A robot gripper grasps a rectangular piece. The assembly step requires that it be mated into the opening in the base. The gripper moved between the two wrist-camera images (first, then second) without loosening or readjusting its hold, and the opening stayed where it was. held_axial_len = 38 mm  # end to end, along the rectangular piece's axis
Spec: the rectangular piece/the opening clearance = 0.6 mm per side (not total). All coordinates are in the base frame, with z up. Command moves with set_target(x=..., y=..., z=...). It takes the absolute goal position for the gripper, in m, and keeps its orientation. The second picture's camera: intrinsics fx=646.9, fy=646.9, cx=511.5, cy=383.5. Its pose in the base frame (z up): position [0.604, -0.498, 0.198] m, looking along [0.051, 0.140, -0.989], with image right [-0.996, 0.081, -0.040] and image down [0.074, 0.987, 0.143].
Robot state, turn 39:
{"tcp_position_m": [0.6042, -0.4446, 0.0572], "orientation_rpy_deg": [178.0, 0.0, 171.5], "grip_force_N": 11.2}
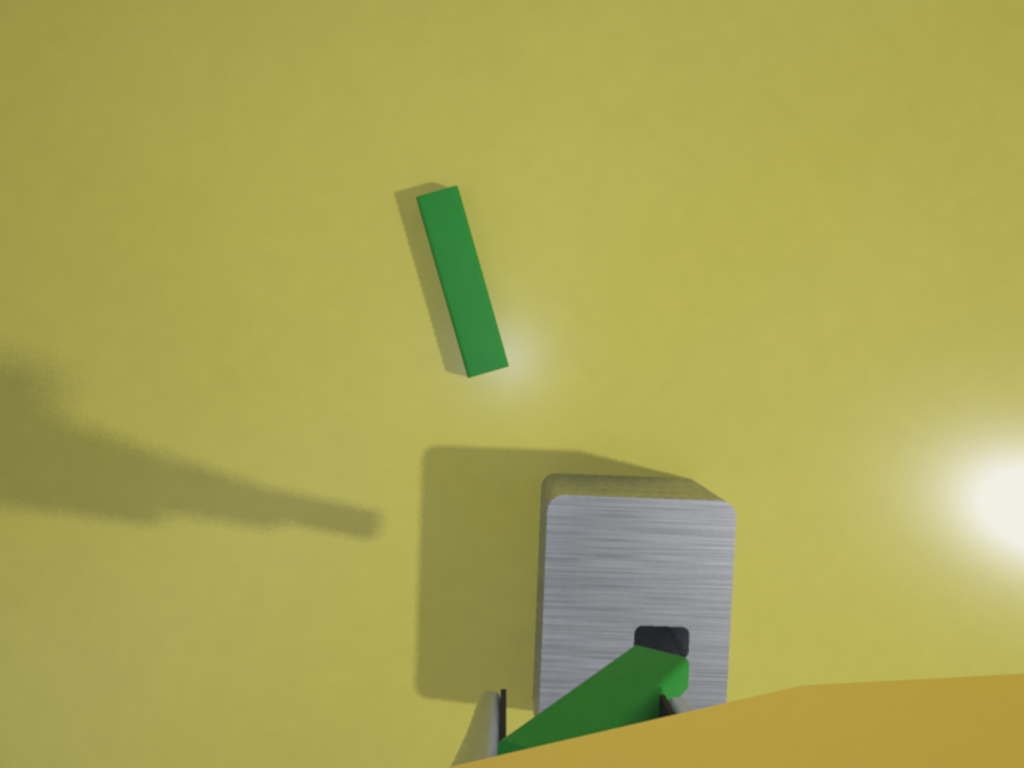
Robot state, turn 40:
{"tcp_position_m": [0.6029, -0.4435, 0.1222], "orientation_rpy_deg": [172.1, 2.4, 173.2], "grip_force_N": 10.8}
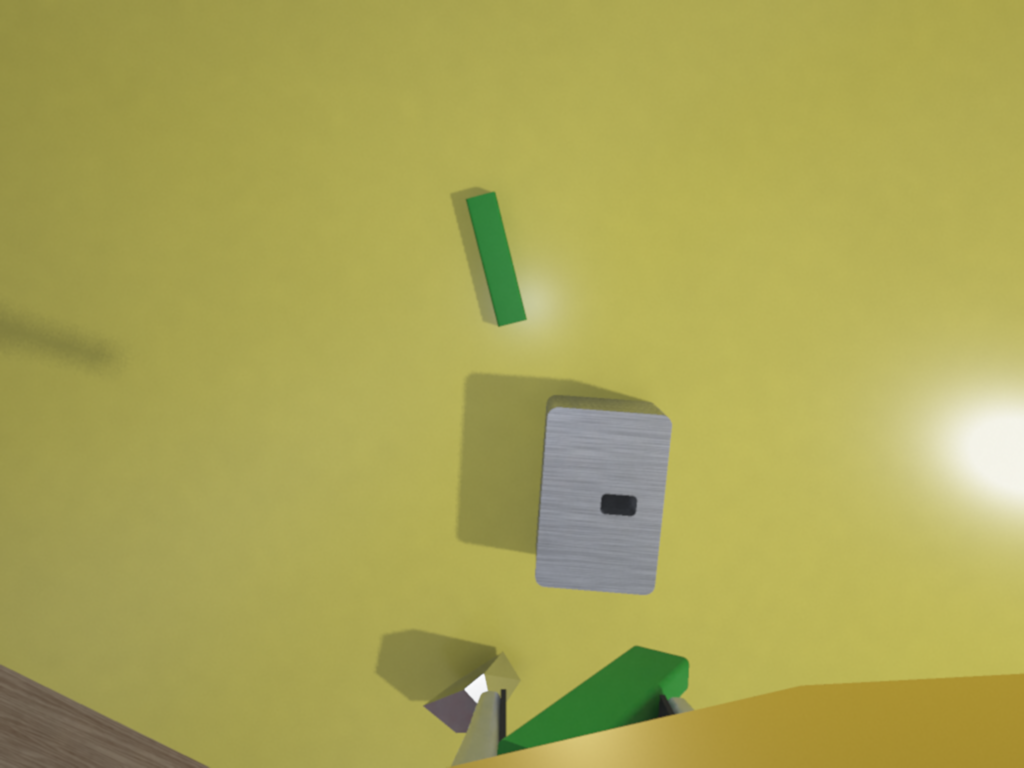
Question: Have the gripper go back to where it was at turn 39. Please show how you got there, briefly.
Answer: Now at [0.6029, -0.4435, 0.1222]
Move by [0.0013, -0.0011, -0.0650]
x: 0.6029 + 0.0013 = 0.6042
y: -0.4435 - 0.0011 = -0.4446
z: 0.1222 - 0.0650 = 0.0572
Final answer: set_target(x=0.6042, y=-0.4446, z=0.0572)
